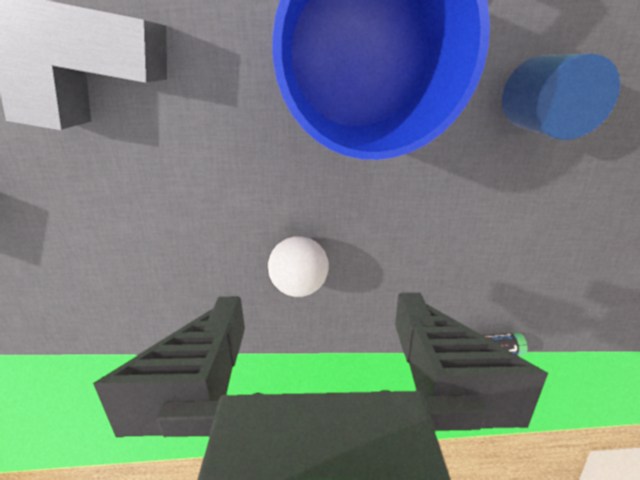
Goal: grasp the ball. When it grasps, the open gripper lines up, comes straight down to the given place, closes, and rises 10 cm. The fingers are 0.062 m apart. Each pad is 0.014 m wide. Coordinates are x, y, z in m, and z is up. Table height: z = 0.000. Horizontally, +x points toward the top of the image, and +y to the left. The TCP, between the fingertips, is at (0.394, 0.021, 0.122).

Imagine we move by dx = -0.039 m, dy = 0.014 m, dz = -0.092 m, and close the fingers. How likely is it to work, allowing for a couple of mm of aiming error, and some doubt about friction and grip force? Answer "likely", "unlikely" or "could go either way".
could go either way

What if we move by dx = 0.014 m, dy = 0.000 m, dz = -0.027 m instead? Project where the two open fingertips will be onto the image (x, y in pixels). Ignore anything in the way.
(250, 250) and (387, 247)

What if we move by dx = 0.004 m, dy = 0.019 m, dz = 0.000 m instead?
(194, 306) and (349, 302)

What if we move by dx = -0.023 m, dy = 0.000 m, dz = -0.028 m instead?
(257, 314) and (380, 311)

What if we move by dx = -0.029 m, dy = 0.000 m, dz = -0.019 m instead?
(256, 335) and (382, 332)
